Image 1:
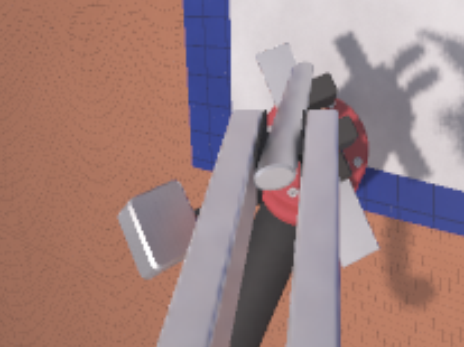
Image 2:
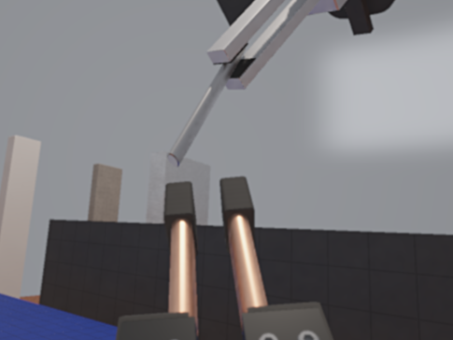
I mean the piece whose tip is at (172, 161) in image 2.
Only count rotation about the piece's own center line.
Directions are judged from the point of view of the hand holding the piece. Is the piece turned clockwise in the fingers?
no
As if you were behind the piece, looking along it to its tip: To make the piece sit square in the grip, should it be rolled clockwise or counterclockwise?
clockwise
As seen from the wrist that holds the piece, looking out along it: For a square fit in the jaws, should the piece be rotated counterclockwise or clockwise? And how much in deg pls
15 degrees clockwise
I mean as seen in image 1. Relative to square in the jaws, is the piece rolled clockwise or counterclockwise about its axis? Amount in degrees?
15 degrees counterclockwise
